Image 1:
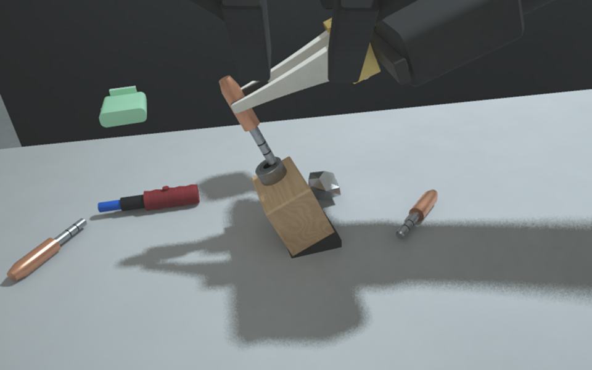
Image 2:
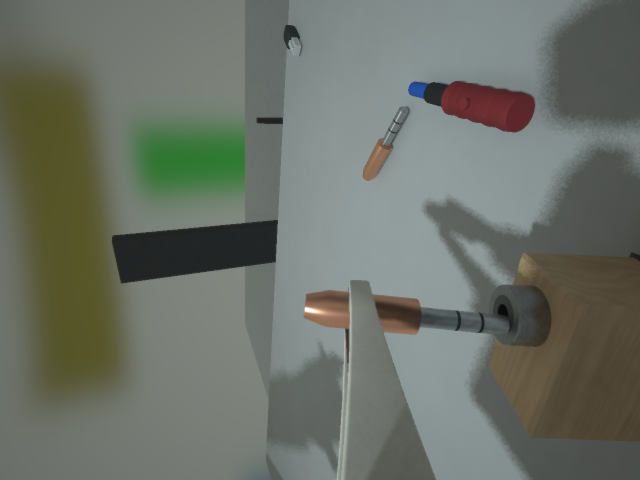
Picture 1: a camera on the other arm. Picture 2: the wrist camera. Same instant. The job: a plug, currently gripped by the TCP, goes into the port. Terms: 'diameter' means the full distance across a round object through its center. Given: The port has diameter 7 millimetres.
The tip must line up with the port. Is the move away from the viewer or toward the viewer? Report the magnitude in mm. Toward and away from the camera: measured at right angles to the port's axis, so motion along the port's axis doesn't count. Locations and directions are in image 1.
Away, 1 mm
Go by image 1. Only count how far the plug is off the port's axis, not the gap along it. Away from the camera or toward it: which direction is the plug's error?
Toward the camera.
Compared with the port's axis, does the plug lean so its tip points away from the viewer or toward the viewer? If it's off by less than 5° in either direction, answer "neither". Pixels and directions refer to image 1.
neither
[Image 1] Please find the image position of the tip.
(273, 163)
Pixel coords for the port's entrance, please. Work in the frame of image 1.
(267, 165)
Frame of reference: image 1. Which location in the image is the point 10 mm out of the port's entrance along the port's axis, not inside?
(260, 154)
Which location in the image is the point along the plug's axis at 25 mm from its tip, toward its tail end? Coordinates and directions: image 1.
(255, 132)
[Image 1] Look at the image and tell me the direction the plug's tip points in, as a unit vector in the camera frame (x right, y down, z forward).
[0.43, 0.76, 0.48]
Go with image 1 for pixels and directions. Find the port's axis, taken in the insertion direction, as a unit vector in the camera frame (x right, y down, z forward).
[0.42, 0.73, 0.54]
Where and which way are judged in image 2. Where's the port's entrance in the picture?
(502, 314)
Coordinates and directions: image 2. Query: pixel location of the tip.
(506, 325)
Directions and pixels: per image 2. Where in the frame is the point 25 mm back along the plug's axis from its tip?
(430, 318)
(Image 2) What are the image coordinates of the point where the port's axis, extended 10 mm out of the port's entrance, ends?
(472, 313)
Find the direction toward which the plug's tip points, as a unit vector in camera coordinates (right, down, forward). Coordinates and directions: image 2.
[0.99, 0.11, 0.05]
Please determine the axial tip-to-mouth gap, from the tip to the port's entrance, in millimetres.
0 mm
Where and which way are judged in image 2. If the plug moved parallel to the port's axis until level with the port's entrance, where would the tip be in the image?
(507, 325)
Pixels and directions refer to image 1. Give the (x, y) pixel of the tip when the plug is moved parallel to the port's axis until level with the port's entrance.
(273, 163)
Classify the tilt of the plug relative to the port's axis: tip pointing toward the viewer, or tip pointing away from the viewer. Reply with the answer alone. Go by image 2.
Away
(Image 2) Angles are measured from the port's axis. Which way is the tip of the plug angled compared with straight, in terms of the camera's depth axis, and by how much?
Away from the camera, 3°
